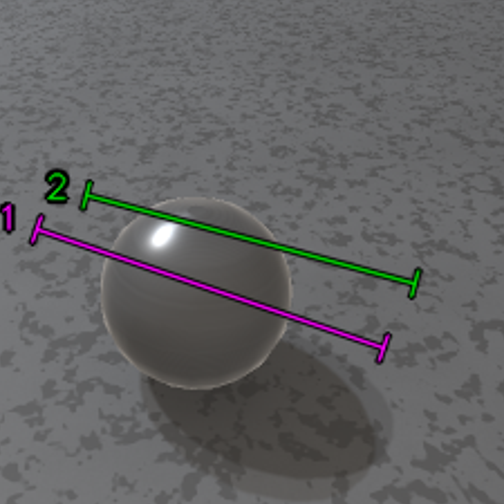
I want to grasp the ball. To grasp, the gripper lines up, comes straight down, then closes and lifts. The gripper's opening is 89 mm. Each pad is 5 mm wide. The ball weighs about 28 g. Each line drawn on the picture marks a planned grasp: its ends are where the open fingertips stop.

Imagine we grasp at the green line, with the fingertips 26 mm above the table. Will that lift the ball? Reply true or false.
false
